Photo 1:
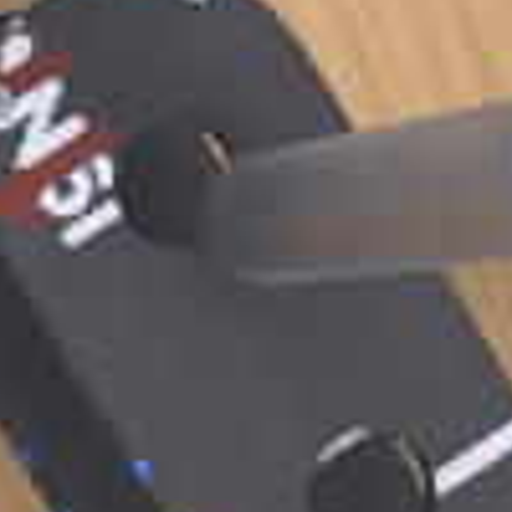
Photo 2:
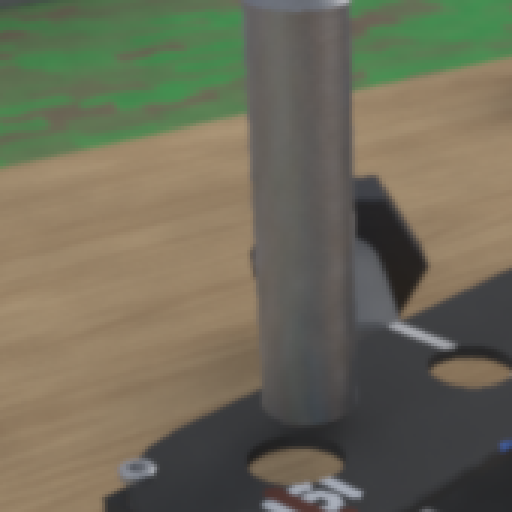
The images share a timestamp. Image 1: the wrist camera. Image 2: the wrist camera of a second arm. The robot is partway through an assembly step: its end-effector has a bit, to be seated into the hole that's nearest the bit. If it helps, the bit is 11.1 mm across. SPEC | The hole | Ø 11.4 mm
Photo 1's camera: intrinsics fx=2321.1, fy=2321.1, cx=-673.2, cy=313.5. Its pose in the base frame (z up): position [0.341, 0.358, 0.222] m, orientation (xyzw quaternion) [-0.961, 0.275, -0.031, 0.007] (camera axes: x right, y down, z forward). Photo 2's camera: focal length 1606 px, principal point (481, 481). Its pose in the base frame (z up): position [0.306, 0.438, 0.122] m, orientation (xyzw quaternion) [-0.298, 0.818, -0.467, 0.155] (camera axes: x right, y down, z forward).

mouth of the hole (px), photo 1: (178, 184)
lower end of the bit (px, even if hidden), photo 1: (261, 219)
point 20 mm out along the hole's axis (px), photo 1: (288, 161)
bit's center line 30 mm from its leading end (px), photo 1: (454, 189)
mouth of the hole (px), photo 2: (296, 458)
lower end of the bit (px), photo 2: (310, 409)
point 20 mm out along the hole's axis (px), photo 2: (289, 298)
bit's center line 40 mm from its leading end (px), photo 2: (298, 70)
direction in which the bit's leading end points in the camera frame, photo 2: [-0.02, 0.86, 0.52]
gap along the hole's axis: 3 mm
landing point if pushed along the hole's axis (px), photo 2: (311, 430)
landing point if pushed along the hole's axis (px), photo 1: (246, 221)
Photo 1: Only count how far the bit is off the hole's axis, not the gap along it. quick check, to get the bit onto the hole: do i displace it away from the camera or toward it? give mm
toward the camera, 5 mm
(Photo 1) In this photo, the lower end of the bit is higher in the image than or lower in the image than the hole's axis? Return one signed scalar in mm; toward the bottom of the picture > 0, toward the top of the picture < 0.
4
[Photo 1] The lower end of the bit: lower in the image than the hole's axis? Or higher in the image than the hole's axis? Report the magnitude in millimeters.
lower, 4 mm
